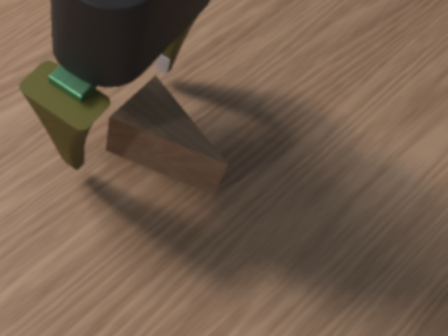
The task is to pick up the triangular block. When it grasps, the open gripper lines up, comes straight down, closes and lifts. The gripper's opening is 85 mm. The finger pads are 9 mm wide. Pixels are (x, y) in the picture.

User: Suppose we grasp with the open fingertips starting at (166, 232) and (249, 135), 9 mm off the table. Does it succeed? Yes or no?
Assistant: Yes
